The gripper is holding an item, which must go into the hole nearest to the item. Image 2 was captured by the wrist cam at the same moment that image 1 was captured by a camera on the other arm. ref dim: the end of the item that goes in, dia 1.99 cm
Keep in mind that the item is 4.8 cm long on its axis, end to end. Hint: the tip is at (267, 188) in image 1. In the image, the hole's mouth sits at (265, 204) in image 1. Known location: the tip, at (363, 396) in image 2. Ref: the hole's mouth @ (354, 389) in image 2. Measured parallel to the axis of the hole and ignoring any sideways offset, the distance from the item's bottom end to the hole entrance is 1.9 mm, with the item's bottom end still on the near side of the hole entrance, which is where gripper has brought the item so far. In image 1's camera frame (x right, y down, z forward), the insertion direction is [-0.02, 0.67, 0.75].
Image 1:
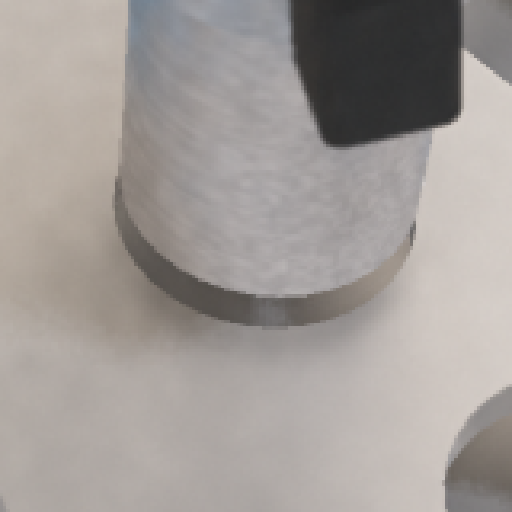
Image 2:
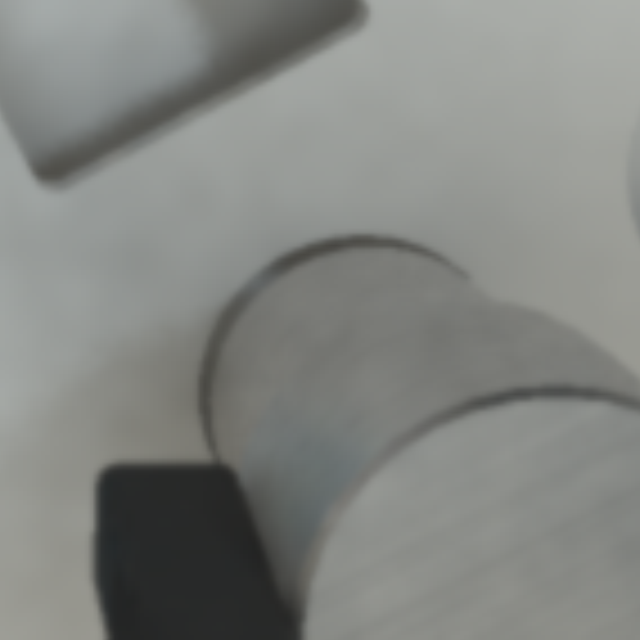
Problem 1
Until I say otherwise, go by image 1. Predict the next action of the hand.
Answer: It's lined up and straight, so push it straight in.
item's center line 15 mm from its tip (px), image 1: (287, 34)
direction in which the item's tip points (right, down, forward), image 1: [-0.02, 0.67, 0.74]
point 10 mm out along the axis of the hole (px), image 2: (385, 427)
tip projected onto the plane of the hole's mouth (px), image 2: (357, 389)
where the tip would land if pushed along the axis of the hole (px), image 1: (265, 206)
